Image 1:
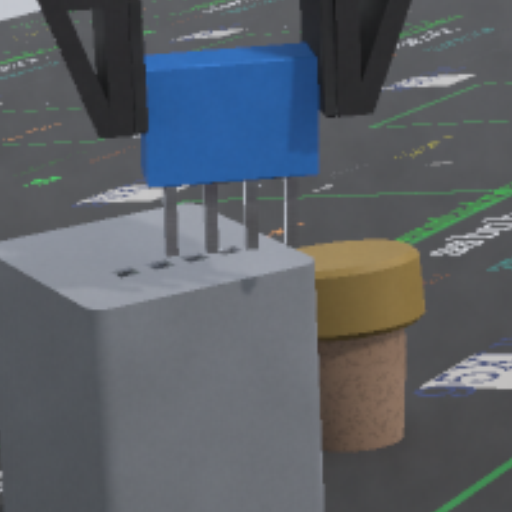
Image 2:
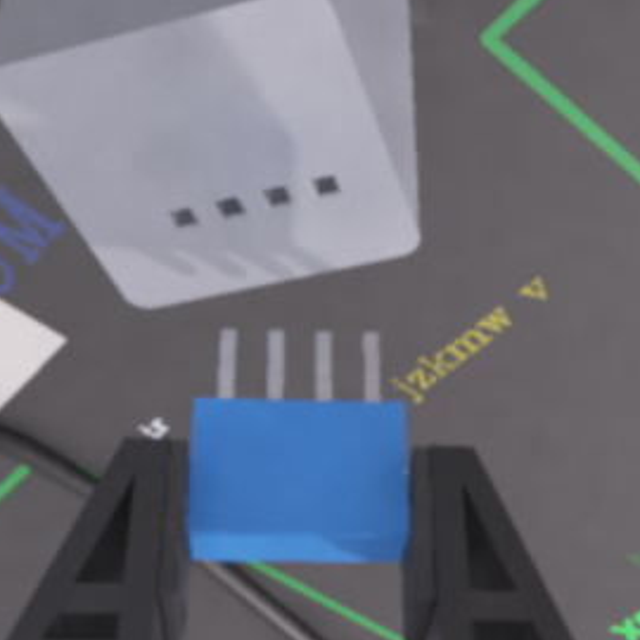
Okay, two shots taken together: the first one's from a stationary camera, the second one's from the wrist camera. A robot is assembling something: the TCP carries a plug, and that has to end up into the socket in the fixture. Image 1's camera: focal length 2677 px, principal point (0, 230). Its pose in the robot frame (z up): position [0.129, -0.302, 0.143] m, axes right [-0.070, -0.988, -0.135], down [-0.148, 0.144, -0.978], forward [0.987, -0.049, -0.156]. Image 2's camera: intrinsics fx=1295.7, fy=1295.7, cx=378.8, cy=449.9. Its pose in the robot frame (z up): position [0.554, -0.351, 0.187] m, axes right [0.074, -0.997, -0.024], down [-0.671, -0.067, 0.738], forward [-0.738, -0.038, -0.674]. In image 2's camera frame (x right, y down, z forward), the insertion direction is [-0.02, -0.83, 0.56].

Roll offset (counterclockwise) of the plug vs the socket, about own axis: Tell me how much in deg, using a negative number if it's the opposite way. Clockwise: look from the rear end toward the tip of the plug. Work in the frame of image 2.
-20
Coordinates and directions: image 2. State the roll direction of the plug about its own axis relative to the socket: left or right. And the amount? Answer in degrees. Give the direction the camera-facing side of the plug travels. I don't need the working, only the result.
20° right
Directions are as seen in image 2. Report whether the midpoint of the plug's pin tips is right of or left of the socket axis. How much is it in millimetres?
5 mm right
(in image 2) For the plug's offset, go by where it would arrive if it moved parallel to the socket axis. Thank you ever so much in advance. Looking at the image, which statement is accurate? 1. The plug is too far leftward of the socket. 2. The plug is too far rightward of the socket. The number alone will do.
2
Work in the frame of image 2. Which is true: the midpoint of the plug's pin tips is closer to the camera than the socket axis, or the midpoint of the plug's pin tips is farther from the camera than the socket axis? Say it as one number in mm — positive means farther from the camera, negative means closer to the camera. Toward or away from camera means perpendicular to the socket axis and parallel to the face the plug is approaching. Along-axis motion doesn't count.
14
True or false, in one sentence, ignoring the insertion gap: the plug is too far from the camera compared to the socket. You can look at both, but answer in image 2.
True, it is too far from the camera.
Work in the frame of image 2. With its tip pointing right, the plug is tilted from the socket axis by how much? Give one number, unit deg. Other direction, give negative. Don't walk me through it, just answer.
-1
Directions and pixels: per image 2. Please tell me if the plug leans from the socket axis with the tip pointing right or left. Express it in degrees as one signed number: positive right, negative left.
-1
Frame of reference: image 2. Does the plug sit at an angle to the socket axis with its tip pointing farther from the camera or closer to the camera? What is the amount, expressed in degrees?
4° closer
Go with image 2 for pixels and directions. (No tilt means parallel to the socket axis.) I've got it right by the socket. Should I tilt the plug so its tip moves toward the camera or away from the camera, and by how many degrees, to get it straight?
Tip away from the camera, 4°
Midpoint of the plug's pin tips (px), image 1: (231, 249)
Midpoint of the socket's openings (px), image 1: (177, 261)
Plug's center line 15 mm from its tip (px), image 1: (228, 136)
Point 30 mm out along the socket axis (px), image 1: (165, 38)
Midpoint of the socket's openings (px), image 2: (253, 203)
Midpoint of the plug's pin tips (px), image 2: (300, 335)
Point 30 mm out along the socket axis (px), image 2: (240, 450)
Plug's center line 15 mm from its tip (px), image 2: (298, 455)
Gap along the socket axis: 5 mm
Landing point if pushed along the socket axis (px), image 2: (300, 296)
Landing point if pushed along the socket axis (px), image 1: (233, 290)
